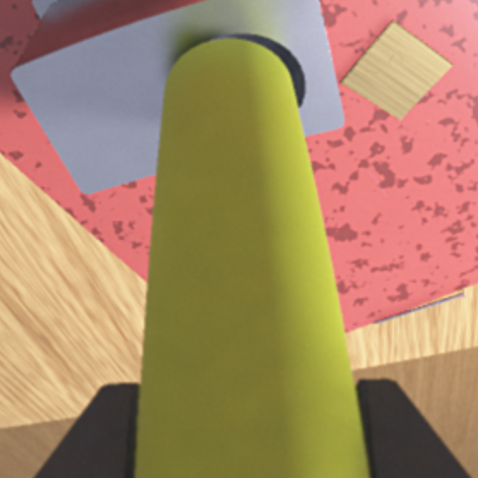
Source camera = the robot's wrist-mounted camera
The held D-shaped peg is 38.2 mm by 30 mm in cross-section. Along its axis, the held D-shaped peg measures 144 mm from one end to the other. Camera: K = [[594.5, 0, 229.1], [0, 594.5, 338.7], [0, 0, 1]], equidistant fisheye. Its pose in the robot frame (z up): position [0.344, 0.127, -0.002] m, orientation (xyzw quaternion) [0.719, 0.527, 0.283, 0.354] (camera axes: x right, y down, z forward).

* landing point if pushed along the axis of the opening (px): (228, 90)
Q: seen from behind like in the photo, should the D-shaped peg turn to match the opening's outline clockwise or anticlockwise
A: anticlockwise
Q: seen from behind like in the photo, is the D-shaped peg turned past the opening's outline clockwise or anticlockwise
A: clockwise
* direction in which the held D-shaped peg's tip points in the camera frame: [-0.03, -0.81, 0.59]
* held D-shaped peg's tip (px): (228, 95)
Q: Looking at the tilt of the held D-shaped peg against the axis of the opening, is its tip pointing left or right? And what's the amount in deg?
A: 0 deg
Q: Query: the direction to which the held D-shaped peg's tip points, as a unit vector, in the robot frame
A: [0.00, 0.00, -1.00]
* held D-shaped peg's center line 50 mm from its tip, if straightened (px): (235, 203)
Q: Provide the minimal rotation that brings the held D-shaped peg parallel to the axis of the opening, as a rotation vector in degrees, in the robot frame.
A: [0, 0, 0]
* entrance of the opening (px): (242, 90)
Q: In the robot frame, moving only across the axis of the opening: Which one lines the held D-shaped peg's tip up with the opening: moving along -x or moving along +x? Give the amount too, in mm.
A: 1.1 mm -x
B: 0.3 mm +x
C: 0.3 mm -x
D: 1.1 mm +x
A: D
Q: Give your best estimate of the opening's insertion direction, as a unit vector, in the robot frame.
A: [0.00, 0.00, -1.00]
